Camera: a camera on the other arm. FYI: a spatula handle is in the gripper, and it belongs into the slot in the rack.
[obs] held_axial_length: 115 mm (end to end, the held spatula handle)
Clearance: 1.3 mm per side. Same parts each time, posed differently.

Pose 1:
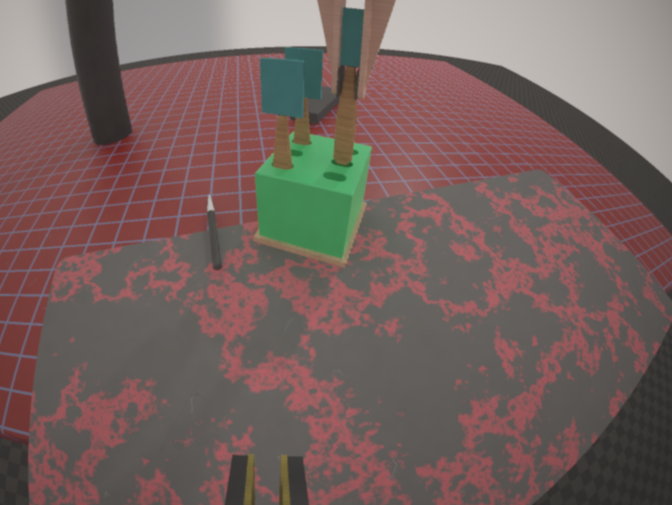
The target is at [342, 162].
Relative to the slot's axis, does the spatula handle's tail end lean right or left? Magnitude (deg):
0°
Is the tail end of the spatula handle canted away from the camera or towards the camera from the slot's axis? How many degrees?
0°
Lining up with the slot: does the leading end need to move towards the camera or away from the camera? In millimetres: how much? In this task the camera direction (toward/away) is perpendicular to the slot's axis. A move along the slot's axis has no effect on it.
0 mm
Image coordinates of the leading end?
[342, 162]
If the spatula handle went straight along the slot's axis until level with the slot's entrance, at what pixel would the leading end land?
[342, 162]
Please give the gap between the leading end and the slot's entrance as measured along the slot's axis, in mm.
0

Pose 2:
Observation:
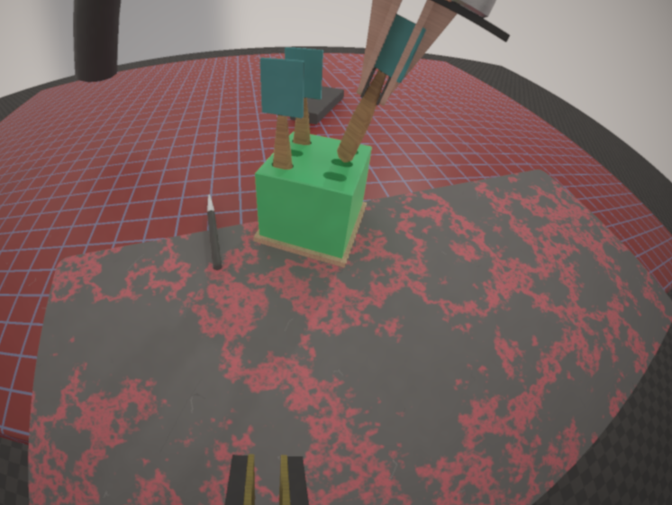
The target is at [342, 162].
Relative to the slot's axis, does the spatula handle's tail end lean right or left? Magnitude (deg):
16° right
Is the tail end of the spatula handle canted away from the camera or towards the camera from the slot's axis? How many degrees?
4° towards
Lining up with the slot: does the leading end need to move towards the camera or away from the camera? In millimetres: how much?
2 mm towards
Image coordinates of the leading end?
[342, 158]
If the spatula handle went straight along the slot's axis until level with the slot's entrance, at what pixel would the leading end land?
[342, 161]
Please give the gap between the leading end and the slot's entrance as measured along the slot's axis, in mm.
3

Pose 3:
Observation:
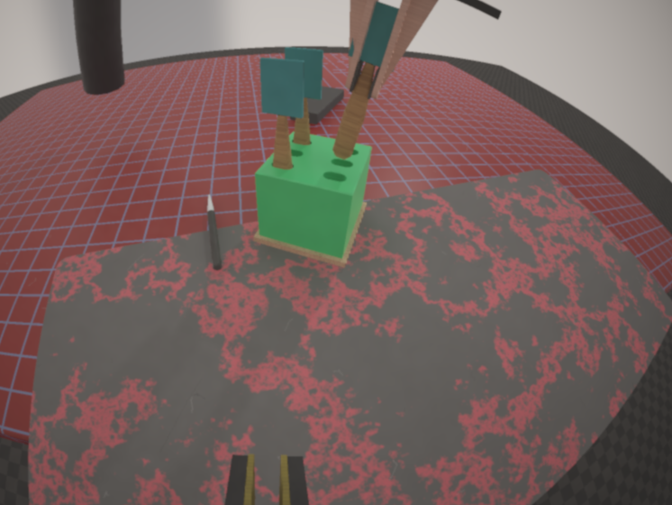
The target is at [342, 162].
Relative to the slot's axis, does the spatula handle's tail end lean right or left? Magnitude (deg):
10° right
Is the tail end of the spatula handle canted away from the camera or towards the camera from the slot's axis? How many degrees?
6° towards
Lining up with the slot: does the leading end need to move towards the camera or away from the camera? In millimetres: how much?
4 mm away
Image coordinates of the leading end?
[340, 156]
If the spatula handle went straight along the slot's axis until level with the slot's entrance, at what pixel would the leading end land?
[339, 165]
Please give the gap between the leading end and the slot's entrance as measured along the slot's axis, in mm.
8

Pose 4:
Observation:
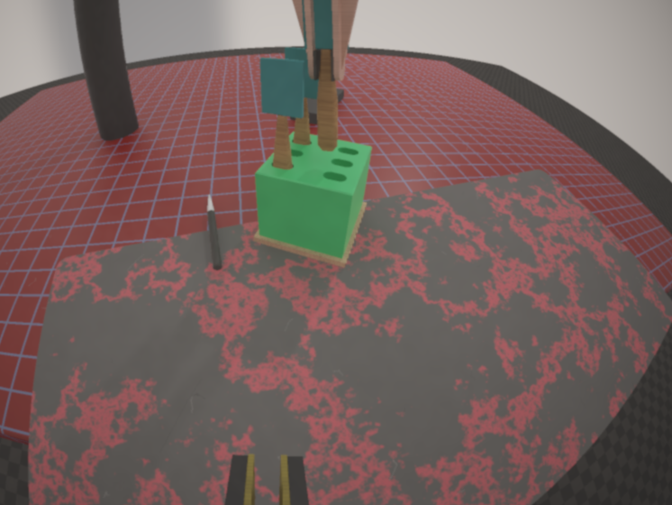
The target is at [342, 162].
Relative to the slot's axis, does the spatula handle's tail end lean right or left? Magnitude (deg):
4° left
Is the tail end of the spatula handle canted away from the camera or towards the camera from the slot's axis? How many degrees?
3° away
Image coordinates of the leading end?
[327, 149]
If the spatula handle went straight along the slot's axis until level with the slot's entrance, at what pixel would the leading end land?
[326, 162]
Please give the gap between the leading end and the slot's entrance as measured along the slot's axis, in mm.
11

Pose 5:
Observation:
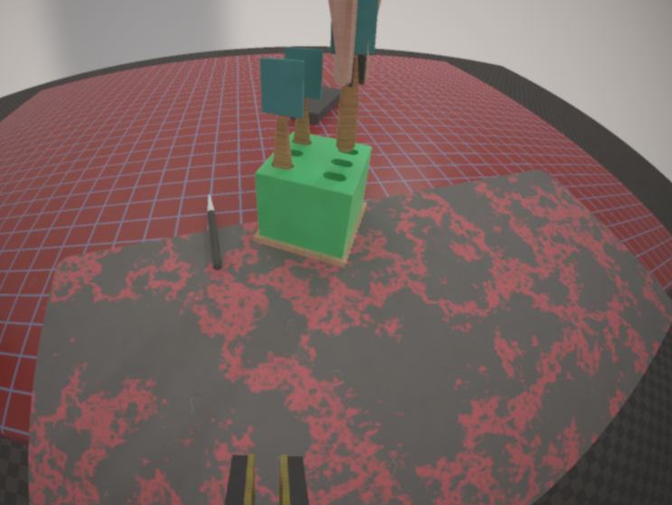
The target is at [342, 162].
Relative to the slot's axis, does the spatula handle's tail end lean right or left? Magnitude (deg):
1° left
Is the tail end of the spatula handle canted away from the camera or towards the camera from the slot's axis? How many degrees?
3° towards
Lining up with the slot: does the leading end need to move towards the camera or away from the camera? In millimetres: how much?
5 mm towards
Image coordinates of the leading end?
[345, 150]
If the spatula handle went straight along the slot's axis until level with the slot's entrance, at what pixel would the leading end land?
[344, 159]
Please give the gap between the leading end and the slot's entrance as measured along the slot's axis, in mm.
8

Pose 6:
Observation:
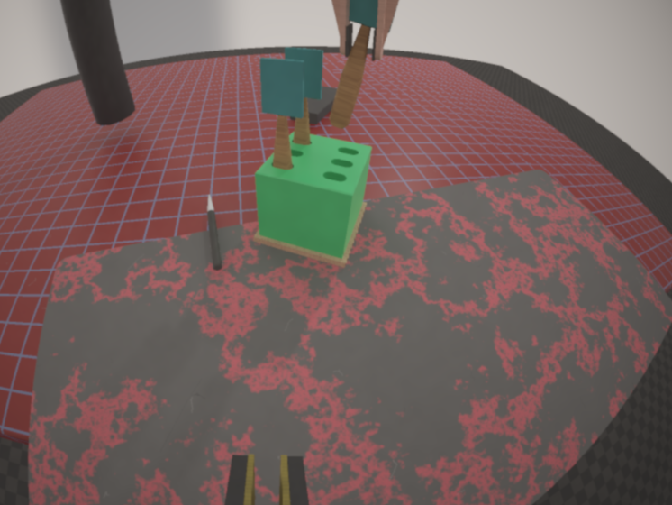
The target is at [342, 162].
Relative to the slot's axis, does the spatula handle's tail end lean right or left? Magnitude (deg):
10° right
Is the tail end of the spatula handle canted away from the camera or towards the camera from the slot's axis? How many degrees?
3° towards
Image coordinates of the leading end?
[337, 126]
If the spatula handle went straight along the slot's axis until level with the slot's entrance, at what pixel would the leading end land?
[334, 162]
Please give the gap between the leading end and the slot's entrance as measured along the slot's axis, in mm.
31

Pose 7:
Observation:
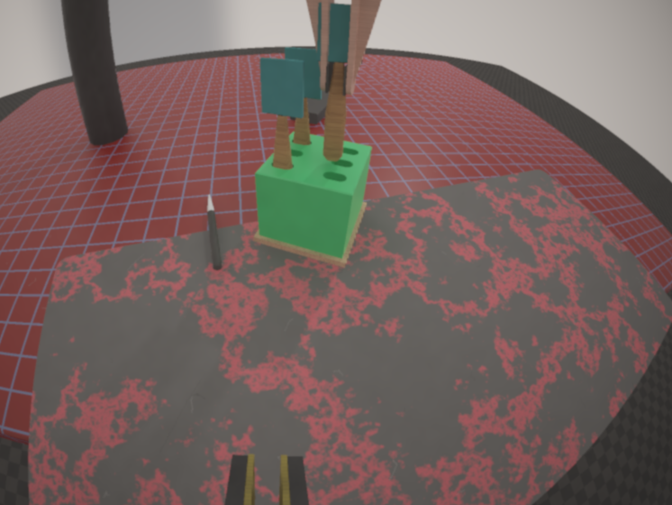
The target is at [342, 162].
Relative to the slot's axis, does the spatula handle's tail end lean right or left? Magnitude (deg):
0°
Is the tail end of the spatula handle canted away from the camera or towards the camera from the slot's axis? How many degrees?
0°
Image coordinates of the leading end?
[332, 159]
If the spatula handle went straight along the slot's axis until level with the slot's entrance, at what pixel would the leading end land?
[331, 162]
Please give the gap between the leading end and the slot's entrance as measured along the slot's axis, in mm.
2

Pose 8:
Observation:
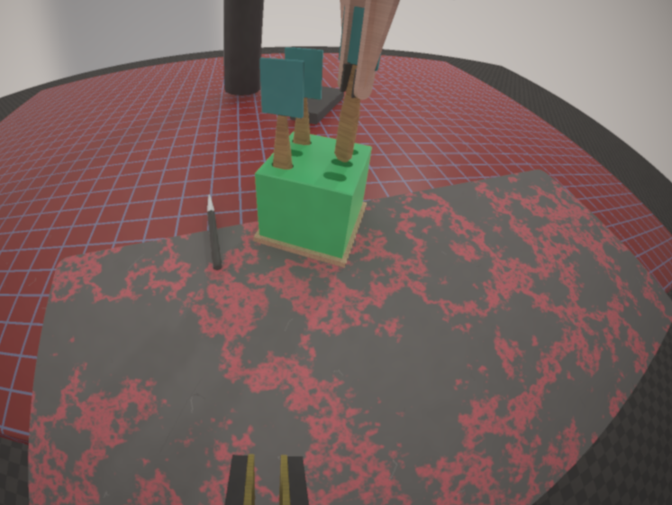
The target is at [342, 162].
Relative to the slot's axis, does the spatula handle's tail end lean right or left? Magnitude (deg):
3° right
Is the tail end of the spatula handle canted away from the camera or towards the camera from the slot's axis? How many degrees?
1° towards
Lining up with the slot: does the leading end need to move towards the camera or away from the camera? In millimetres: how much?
4 mm towards
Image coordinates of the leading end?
[342, 159]
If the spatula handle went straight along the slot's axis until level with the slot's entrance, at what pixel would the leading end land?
[342, 160]
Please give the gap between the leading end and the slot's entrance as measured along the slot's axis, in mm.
1
